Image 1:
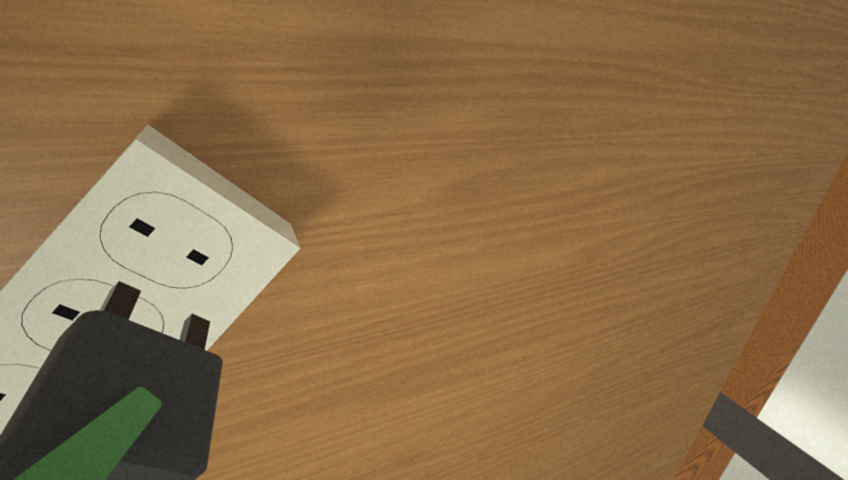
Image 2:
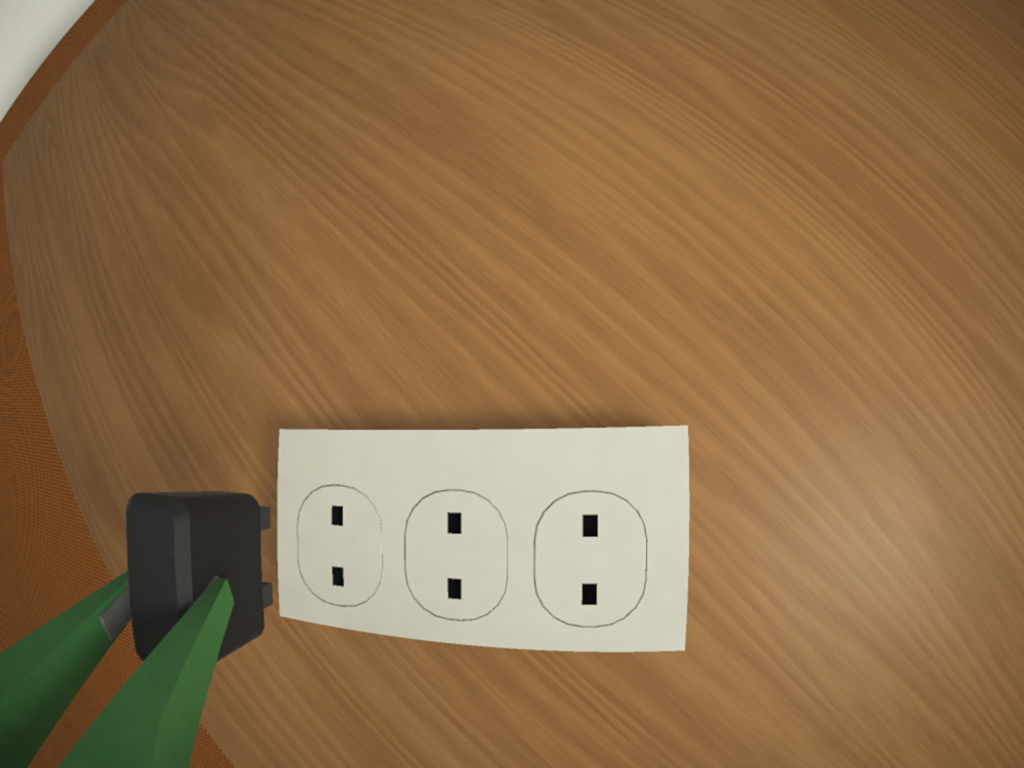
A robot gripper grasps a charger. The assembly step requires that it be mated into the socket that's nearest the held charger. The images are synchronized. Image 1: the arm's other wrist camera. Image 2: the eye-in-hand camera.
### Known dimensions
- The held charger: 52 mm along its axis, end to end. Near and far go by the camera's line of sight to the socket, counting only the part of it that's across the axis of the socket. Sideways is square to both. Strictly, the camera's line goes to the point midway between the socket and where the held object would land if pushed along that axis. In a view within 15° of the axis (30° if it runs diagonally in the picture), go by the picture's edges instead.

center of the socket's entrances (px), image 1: (171, 243)
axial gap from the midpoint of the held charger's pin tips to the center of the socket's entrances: 42.1 mm
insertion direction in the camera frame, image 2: [0.19, 0.17, 0.97]
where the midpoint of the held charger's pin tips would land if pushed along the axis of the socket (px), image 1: (175, 246)
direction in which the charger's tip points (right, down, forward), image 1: [-0.28, -0.55, 0.79]
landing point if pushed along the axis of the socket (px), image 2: (338, 540)
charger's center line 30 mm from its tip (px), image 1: (135, 387)
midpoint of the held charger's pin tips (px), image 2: (265, 555)
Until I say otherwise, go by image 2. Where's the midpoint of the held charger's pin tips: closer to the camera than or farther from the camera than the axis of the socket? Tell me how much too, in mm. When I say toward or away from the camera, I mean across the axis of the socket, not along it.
closer, 0.9 mm
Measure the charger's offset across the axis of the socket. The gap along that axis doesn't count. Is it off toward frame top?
Yes
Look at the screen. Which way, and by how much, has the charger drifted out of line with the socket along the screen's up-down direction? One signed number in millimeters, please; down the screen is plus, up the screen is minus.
-1.9 mm
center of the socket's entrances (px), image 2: (337, 546)
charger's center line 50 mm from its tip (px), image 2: (158, 586)
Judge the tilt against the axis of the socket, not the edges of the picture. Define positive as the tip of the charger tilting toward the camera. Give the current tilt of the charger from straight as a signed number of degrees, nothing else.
-10.6
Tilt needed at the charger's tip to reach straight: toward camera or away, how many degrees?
Toward, 10.6°
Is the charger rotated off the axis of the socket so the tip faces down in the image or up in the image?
up
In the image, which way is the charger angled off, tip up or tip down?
Tip up
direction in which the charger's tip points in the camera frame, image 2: [0.00, 0.17, 0.99]
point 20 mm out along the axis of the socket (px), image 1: (165, 267)
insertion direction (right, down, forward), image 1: [-0.42, -0.42, 0.80]
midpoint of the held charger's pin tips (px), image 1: (164, 305)
